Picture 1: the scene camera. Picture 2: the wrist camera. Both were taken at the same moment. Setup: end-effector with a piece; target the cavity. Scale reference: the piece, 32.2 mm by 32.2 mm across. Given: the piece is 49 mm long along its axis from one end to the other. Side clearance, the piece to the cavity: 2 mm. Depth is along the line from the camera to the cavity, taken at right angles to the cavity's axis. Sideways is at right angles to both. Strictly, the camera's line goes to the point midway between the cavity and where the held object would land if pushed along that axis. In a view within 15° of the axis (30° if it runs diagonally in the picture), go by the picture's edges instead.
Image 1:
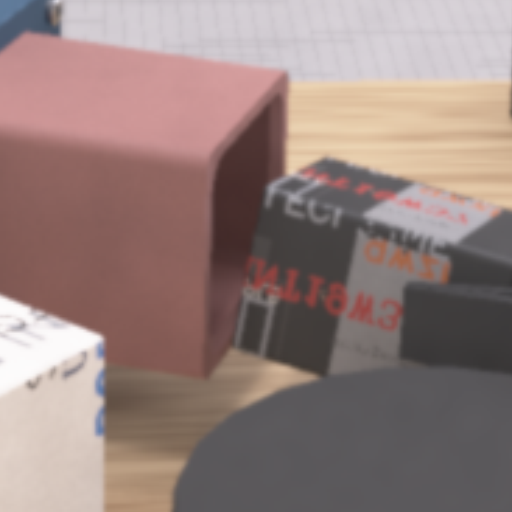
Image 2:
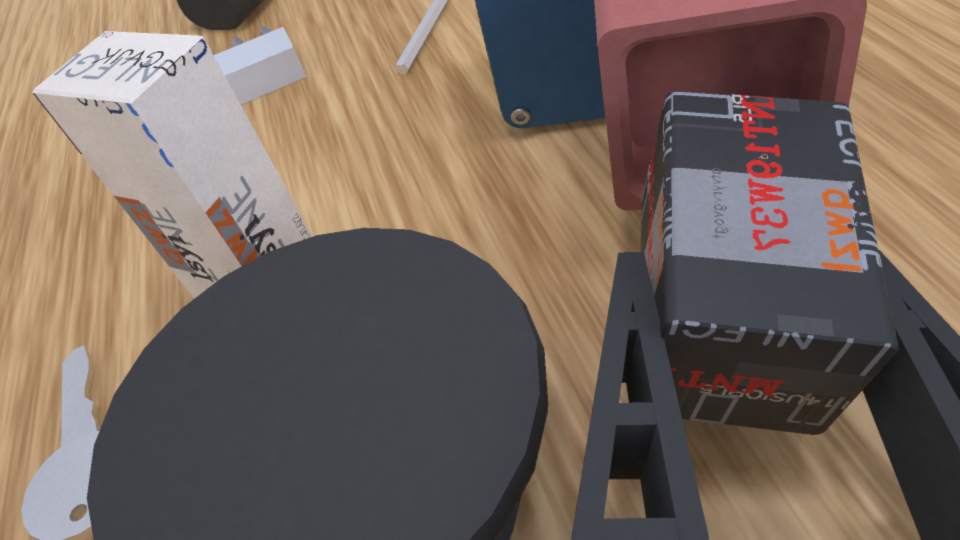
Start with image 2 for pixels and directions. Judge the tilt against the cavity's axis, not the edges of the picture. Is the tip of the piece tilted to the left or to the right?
The tip is tilted to the right.
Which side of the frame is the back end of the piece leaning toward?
Left
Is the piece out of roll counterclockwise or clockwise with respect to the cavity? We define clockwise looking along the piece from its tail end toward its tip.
Clockwise
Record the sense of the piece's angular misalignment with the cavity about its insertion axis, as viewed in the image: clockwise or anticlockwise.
clockwise
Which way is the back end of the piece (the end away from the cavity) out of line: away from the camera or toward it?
Away from the camera
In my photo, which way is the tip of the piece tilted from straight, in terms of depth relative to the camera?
Toward the camera
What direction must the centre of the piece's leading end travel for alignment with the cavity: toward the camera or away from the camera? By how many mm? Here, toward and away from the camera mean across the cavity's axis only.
5.7 mm toward
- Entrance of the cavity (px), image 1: (247, 221)
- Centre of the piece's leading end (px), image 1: (280, 250)
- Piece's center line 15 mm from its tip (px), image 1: (353, 272)
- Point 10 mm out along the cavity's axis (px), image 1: (298, 229)
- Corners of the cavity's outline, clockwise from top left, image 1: (281, 97), (276, 267), (212, 351), (215, 170)
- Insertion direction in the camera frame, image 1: [-0.98, -0.14, 0.12]
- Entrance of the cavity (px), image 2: (724, 117)
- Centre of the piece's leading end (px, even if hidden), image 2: (735, 158)
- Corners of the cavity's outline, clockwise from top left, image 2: (624, 51), (836, 19), (811, 175), (636, 194)
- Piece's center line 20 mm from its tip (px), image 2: (741, 238)
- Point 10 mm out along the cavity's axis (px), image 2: (732, 149)
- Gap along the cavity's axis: 6.1 mm
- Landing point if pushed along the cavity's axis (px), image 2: (730, 138)
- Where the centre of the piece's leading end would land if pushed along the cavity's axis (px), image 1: (249, 245)
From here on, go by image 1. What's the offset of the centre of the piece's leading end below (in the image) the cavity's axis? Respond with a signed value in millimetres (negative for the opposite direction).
+4.3
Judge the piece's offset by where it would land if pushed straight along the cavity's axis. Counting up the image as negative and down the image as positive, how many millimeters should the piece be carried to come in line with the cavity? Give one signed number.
-4.3 mm
